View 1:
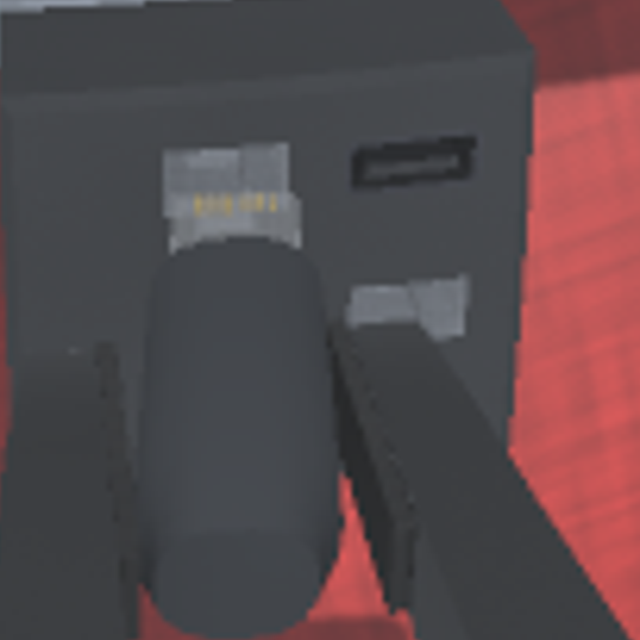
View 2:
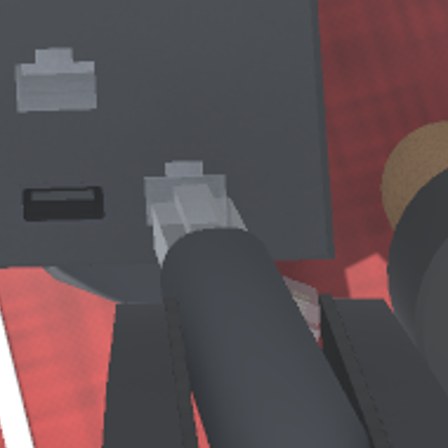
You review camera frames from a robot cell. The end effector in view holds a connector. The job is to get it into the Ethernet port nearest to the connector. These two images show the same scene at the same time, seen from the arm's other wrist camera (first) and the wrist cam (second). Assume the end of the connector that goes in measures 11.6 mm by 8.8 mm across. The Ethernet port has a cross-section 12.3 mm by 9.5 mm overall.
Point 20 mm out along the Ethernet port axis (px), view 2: (202, 273)
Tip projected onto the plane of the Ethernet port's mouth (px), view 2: (186, 195)
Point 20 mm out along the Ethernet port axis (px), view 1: (250, 277)
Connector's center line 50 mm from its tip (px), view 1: (236, 539)
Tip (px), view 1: (234, 222)
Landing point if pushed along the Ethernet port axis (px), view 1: (225, 186)
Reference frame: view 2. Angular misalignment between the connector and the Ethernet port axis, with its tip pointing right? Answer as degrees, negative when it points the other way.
-6
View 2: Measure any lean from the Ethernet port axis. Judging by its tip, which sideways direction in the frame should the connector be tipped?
Right
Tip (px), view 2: (192, 222)
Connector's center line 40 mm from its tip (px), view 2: (271, 407)
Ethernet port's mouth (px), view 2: (186, 200)
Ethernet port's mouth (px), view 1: (226, 180)
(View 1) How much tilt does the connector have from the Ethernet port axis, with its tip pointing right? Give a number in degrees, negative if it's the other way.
6
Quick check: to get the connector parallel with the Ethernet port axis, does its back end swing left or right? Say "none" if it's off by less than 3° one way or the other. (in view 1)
Right
